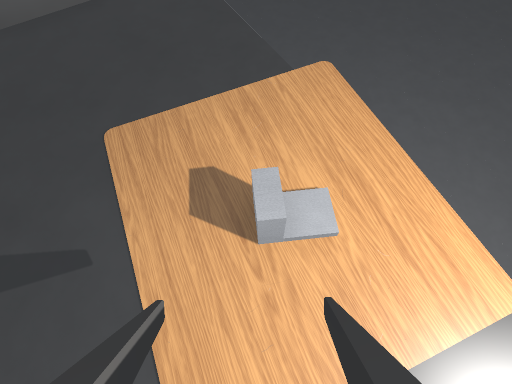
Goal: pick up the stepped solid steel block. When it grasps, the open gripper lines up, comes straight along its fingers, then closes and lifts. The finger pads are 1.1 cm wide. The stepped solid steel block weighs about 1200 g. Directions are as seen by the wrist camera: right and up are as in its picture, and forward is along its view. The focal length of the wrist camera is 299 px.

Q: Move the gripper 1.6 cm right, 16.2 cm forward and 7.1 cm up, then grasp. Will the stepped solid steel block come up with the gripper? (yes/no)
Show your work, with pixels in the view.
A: Open fingertips: [225, 183] and [304, 181]
Their height above the table: 5.0 cm
Way in: clear.
The fingers overlap it by 2.6 cm from their tips.
Width at the pads: 3.0 cm
Once gripped, the pads press on it head-on.
Weight: about 1200 g
Center of mass: [278, 209]
The pads can hold that.
Answer: yes
